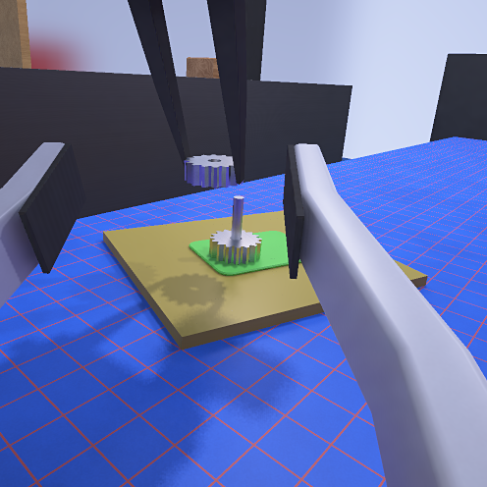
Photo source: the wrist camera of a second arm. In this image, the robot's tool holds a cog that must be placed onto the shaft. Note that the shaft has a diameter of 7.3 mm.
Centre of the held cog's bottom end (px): (214, 180)
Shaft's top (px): (238, 197)
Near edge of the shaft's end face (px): (238, 198)
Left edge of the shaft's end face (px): (233, 197)
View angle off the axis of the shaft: 75°
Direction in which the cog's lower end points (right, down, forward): [-0.03, 0.94, 0.34]
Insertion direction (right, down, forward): [-0.06, 0.95, 0.32]
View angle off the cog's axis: 75°
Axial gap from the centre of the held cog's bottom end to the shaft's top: 16.1 mm
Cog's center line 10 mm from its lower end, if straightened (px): (214, 164)
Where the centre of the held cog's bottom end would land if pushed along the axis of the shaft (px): (212, 205)
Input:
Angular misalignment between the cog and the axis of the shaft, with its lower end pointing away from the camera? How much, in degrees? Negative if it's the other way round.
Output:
1
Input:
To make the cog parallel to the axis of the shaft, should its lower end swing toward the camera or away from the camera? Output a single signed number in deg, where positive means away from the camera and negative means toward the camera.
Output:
-1
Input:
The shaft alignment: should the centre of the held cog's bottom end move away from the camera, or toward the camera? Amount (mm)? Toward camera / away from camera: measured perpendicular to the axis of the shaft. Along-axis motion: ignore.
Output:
Hard to tell from this view: somewhere between 19.0 mm away and 31.0 mm away. I'd look again from closer, or from another side.
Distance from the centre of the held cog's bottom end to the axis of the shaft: 27.9 mm
